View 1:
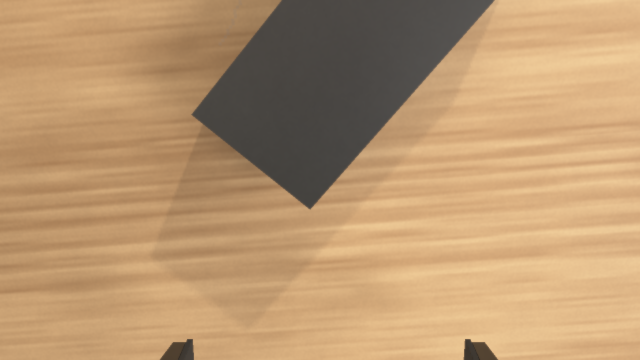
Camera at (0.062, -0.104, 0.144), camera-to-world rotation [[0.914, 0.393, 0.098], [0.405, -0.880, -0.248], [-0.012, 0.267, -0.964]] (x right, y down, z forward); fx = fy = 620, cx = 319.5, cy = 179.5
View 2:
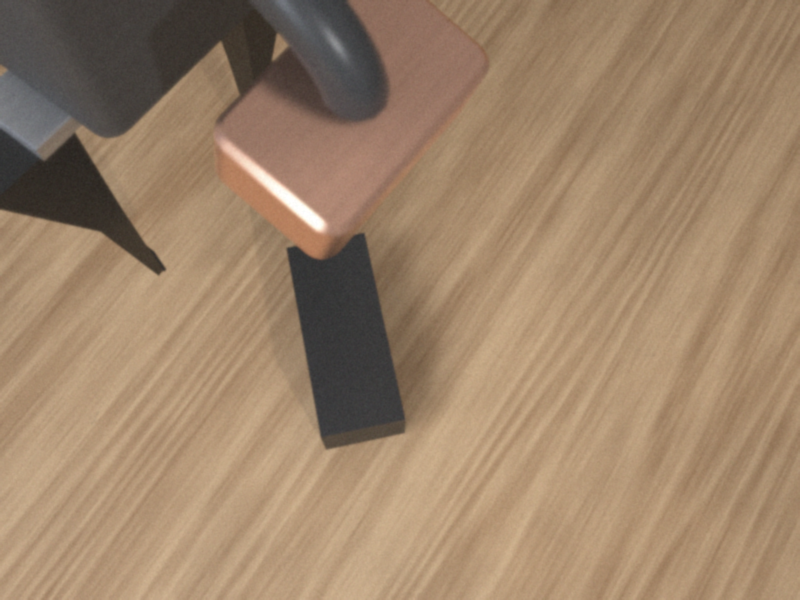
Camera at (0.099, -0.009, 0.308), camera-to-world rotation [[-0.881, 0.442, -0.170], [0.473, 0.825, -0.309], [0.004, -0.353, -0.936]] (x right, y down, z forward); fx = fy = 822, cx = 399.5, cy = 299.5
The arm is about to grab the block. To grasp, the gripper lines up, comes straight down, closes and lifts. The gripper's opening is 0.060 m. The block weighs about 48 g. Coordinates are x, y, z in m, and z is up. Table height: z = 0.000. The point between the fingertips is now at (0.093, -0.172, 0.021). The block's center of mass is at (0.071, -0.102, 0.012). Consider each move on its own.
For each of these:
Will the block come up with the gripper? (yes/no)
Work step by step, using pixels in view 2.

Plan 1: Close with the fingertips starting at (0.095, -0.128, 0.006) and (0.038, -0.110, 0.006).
Open fingertips: (260, 317) and (411, 290)
Their height above the table: 0.006 m
Way in: clear.
The fingers overlap it by 0.017 m from their tips.
Width at the pads: 0.029 m
Once gripped, the pads press on it head-on.
Weight: about 48 g
Center of mass: (345, 340), 0.017 m horizontally from the middle of where it's gripped
The pads can hold that.
Answer: yes

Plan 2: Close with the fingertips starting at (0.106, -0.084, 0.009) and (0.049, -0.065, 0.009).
Open fingertips: (283, 427) and (443, 398)
Their height above the table: 0.009 m
Way in: clear.
The fingers overlap it by 0.015 m from their tips.
Width at the pads: 0.030 m
Once gripped, the pads press on it head-on.
Weight: about 48 g
Center of mass: (345, 340), 0.028 m horizontally from the middle of where it's gripped
The pads can hold that.
Answer: yes

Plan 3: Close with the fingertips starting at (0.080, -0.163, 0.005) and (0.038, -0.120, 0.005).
Open fingertips: (258, 230) and (399, 270)
Their height above the table: 0.005 m
Way in: clear.
The fingers overlap it by 0.019 m from their tips.
They only catch its edge, so the first finger pushes it aside.
Answer: no

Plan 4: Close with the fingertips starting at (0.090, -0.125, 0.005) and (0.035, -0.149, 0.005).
Open fingertips: (276, 318) and (371, 208)
Their height above the table: 0.005 m
Way in: clear.
The fingers overlap it by 0.018 m from their tips.
They meet a corner or a slope.
That's too steep for friction to hold.
Answer: no

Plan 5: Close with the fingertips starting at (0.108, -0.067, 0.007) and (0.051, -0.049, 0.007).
Open fingertips: (299, 471) and (460, 439)
Their height above the table: 0.007 m
Way in: clear.
Between the pads: nothing. They close 0.003 m to the side of it.
Answer: no
